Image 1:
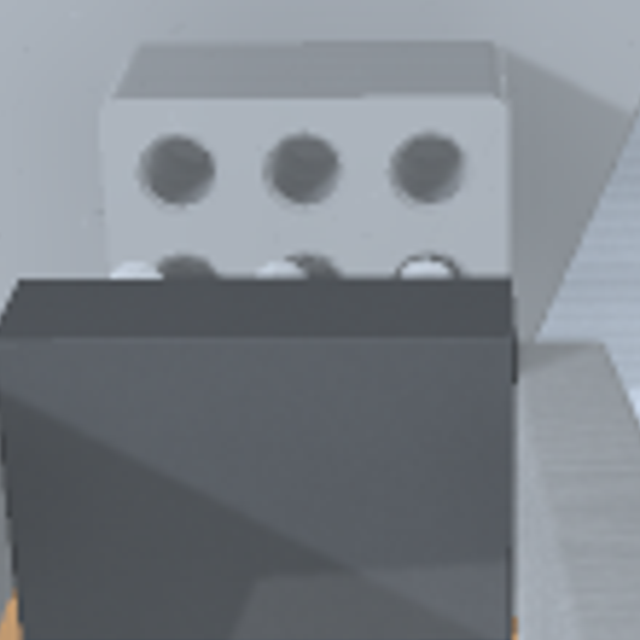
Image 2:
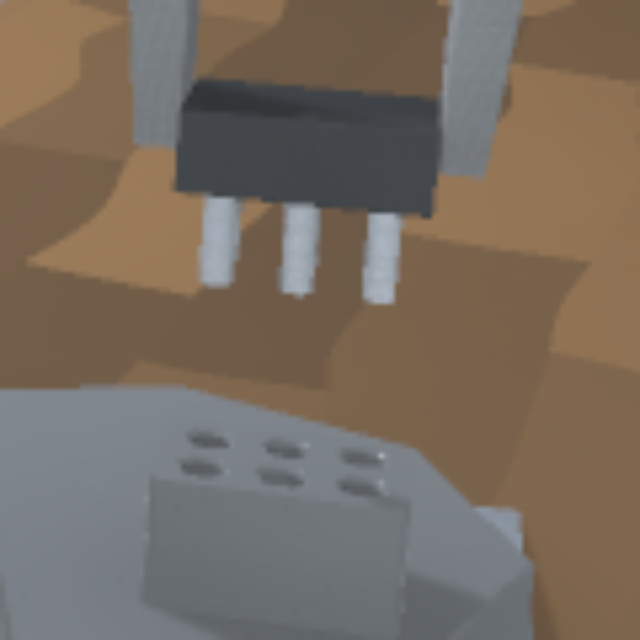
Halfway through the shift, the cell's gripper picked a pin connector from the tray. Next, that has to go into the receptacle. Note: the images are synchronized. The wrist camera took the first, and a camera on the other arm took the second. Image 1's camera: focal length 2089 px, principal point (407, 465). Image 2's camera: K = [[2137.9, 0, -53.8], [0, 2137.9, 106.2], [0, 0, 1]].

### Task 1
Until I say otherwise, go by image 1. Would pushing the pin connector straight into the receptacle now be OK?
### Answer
Yes. It's lined up and straight, so slide it straight in.
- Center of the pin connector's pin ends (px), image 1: (284, 354)
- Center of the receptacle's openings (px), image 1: (307, 233)
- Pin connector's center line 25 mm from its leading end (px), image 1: (261, 486)
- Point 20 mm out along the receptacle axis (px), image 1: (294, 309)
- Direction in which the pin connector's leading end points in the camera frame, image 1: [0.01, -0.43, 0.90]
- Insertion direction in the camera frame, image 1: [0.01, -0.44, 0.90]
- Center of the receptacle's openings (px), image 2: (283, 461)
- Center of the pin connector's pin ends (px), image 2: (297, 278)
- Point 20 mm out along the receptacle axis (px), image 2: (294, 338)
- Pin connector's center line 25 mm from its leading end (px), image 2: (311, 117)
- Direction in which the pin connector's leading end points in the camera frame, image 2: [-0.05, 0.98, 0.21]
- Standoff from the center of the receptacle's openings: 29.5 mm
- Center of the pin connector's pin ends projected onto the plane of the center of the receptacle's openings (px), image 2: (281, 462)
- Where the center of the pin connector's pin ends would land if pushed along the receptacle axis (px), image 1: (304, 235)
